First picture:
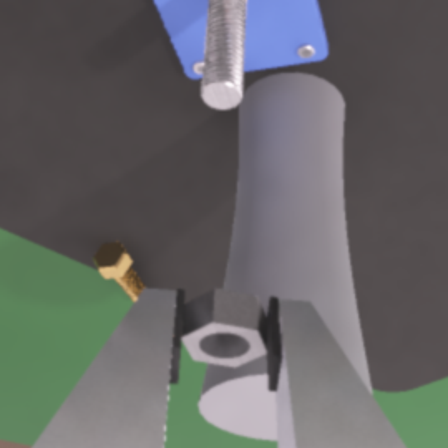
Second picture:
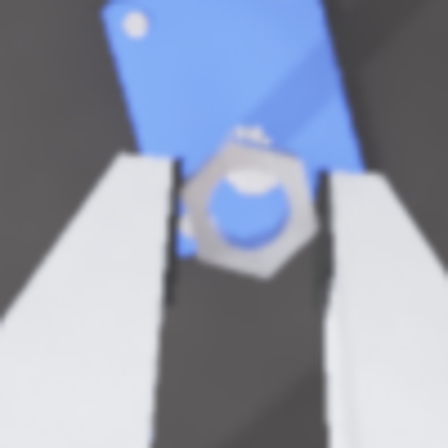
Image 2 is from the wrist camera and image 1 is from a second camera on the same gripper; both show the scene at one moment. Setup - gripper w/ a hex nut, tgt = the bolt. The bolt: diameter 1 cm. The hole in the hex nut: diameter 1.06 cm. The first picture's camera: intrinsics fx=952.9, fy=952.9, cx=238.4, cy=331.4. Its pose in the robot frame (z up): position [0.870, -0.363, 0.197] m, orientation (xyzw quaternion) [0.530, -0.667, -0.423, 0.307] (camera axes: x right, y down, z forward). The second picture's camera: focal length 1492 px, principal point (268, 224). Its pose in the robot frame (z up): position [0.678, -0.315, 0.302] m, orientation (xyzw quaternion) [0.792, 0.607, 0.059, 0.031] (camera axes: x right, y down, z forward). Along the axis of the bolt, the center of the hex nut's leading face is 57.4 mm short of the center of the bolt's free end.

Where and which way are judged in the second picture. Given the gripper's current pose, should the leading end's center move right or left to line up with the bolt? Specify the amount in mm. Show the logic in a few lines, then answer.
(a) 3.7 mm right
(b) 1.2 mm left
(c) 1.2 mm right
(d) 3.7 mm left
Leading end at (247, 198), bolt at (254, 167)
Gap along the axis ≈ 57.4 mm
Pushed straight on, it lands at (233, 164)
Its miss has a component of 21.1 px left
Scale that way ≈ 5.77 px/mm
Offset = 21.1 / 5.77 = 3.7 mm
So: a
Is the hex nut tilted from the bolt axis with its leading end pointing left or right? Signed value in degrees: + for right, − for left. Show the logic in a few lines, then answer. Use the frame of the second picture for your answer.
Leading end at (247, 198)
10 mm back along its center line: (250, 212)
If it were straight, that would be at (250, 206)
The difference has a component of 0.5 px left
At about 7.78 px/mm, that's 0.5 / 7.78 = 0.1 mm
Its rear end leans asin(0.1 / 10) = 1° that way, so its leading end points right
So: 1
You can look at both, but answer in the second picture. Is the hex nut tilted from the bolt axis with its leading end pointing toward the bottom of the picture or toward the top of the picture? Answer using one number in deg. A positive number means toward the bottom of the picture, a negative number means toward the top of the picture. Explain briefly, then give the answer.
Leading end at (247, 198)
10 mm back along its center line: (250, 212)
If it were straight, that would be at (250, 206)
The difference has a component of 5.7 px toward the bottom of the picture
At about 7.74 px/mm, that's 5.7 / 7.74 = 0.7 mm
Its rear end leans asin(0.7 / 10) = 4° that way, so its leading end points toward the top of the picture
So: -4
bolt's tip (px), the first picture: (221, 96)
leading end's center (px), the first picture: (226, 311)
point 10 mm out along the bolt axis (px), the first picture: (219, 130)
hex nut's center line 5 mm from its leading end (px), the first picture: (225, 331)
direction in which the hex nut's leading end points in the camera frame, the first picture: [0.03, -0.85, 0.52]
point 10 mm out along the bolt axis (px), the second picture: (257, 172)
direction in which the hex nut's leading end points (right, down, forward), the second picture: [-0.05, -0.19, 0.98]
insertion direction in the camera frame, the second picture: [-0.06, -0.12, 0.99]
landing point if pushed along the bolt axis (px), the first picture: (237, 98)
